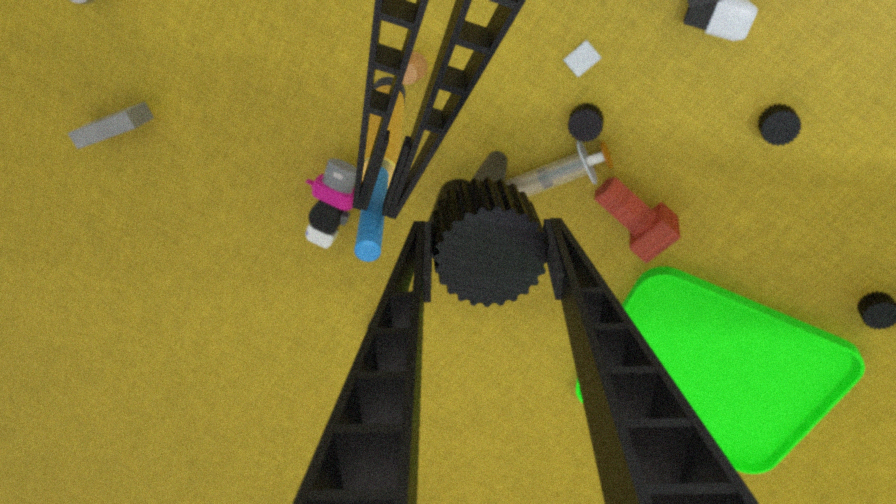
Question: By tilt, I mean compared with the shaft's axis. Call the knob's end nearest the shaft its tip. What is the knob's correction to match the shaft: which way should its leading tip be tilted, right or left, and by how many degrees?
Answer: Right, 3.2 degrees
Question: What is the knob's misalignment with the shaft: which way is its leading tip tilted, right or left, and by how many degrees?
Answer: Left, 3.2 degrees
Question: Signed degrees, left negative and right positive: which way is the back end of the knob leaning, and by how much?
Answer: +3.2°
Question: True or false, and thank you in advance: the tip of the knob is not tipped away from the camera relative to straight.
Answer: False
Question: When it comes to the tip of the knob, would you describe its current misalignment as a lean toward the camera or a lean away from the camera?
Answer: Away
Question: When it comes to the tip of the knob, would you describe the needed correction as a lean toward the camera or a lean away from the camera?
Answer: Toward
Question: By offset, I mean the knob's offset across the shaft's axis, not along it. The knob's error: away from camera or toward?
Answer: Toward the camera.
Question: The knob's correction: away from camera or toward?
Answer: Away from the camera.
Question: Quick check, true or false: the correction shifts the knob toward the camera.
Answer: False
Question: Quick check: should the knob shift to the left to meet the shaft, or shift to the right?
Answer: It should shift to the left.
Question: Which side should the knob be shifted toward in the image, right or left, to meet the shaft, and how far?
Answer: Left, 27.8 mm
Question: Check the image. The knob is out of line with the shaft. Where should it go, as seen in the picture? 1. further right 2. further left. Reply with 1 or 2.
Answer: 2
